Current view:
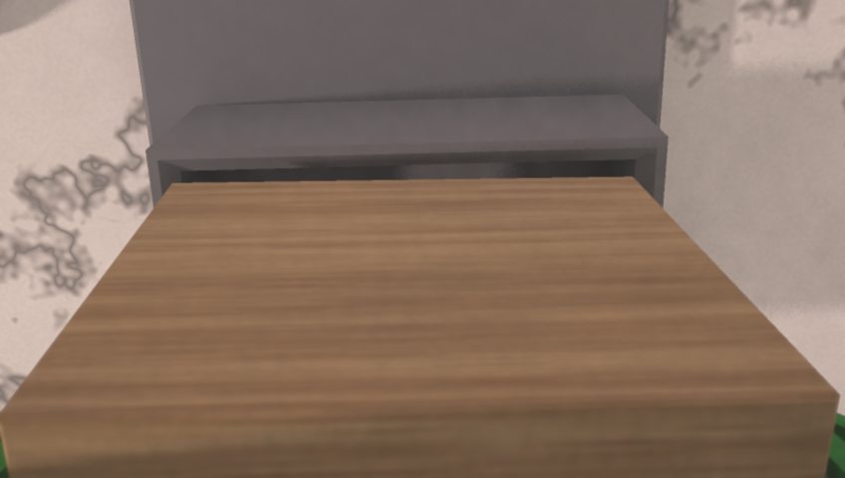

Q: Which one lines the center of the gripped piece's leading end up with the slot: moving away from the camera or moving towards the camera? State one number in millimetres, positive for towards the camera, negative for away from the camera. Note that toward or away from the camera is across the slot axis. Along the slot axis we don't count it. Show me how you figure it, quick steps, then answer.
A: Leading end at [405, 289], slot at [411, 285]
Gap along the axis ≈ 3.8 mm
Pushed straight in, it lands at [406, 277]
Its miss has a component of 8.1 px towards the camera
Scale that way ≈ 7.2 px/mm
Offset = 8.1 / 7.2 = 1.1 mm
Final answer: -1.1
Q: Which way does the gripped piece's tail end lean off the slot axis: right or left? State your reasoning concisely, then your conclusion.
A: Leading end at [405, 289]
30 mm back along its center line: [415, 424]
If it were straight, that would be at [400, 424]
The difference has a component of 15.7 px right
At about 11.01 px/mm, that's 15.7 / 11.01 = 1.4 mm
Its tail end leans asin(1.4 / 30) = 3° that way, so its leading end points left
Final answer: Right
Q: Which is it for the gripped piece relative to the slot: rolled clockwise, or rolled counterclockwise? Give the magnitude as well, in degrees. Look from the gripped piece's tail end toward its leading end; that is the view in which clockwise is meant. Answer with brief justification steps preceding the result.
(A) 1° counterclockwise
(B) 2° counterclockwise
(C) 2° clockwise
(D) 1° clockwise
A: Across its leading end, its midline runs from [184, 294] to [622, 285]
Matched to the slot, that would run from [185, 299] to [622, 280]
So it's rolled about 2° clockwise
Final answer: C
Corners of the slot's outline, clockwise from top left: [175, 175], [639, 163], [625, 386], [204, 396]
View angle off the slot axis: 24°
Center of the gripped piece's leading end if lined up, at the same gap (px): [410, 298]
